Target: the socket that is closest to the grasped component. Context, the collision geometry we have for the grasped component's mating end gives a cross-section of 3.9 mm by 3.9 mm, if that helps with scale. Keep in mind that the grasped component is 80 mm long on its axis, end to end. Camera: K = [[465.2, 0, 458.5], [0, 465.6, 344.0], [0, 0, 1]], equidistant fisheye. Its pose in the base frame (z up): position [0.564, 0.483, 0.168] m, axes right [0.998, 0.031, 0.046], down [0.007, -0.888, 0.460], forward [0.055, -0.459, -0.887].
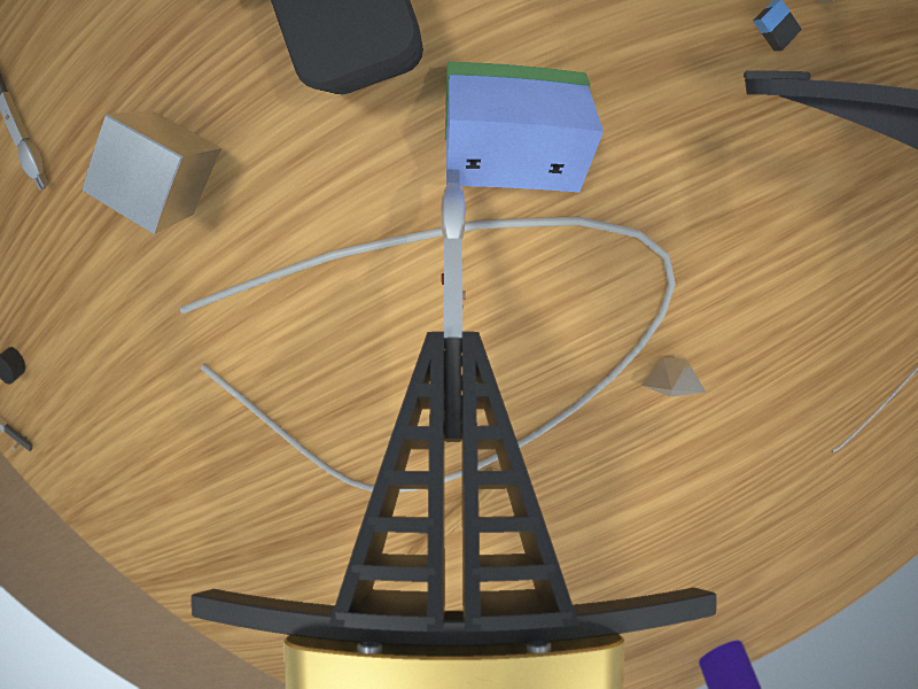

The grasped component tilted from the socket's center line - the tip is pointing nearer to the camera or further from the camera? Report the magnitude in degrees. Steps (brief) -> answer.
If it were straight, the grasped component would be seen about 46° from end-on
It's seen about 49° from end-on
Its back end leans 49 - 46 = 3° further from the camera, so its tip points nearer to the camera
Final answer: nearer, 3°

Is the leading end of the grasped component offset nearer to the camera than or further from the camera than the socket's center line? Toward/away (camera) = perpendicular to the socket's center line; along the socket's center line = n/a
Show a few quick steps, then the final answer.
Tip at (453, 172), socket at (473, 163)
Gap along the axis ≈ 1.3 mm
Pushed straight in, it lands at (453, 169)
Its miss has a component of 5.0 px further from the camera
Scale that way ≈ 2.25 px/mm
Offset = 5.0 / 2.25 = 2.2 mm
Final answer: further

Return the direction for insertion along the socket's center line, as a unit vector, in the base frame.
[0.00, 0.64, -0.76]

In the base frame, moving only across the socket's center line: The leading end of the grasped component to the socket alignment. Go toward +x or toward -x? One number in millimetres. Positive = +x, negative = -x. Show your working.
Move to the right ≈ 6.2 mm, along [1.00, 0.06, 0.05]
Move further from the camera ≈ -2.2 mm, along [0.08, -0.76, -0.64]
x: 6.2 × 1.0 + -2.2 × 0.08 = 6.0 mm
Final answer: 6.0

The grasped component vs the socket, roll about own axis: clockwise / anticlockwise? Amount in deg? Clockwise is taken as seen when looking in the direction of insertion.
Unclear from this view: somewhere between 8° clockwise and 23° anticlockwise. A closer look or another angle would help.

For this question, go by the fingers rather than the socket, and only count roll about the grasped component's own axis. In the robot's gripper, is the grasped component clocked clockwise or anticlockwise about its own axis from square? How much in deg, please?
Can't tell exactly from this view: somewhere between 25° clockwise and 6° anticlockwise. A closer look or another angle would help.

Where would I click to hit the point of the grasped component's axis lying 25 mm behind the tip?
(453, 240)

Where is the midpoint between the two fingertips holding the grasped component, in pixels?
(453, 337)

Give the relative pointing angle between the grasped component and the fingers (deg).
0°

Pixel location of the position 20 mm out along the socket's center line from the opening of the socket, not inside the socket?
(475, 214)

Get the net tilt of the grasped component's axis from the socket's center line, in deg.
2°
